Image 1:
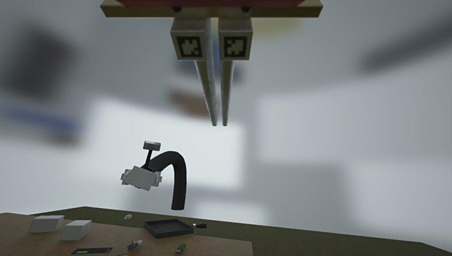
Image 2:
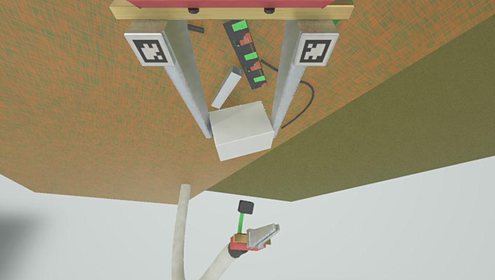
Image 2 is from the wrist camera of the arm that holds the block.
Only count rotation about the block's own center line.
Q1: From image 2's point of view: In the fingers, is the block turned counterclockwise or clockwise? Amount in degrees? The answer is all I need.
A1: 16° counterclockwise
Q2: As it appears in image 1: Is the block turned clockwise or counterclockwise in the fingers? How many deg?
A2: 16° clockwise
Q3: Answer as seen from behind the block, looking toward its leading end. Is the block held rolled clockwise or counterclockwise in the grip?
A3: counterclockwise
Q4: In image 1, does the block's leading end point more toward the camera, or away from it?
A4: toward
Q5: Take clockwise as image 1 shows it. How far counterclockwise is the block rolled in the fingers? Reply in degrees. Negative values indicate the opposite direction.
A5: -16
